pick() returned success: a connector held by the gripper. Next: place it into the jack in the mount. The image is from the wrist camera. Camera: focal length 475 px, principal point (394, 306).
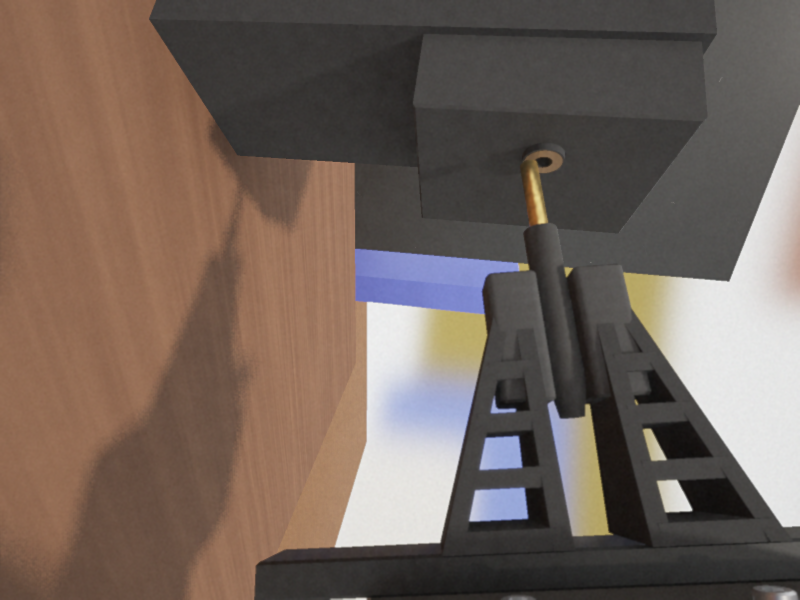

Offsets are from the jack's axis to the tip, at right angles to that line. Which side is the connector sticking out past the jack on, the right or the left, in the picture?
left
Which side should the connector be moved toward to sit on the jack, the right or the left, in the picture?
right
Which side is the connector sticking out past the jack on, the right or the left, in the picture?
left
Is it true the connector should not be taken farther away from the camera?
No
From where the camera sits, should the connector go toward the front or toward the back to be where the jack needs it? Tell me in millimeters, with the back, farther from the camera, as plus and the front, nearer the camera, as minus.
+2 mm
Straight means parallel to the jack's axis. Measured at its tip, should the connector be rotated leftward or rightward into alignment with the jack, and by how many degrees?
Rightward, 11°
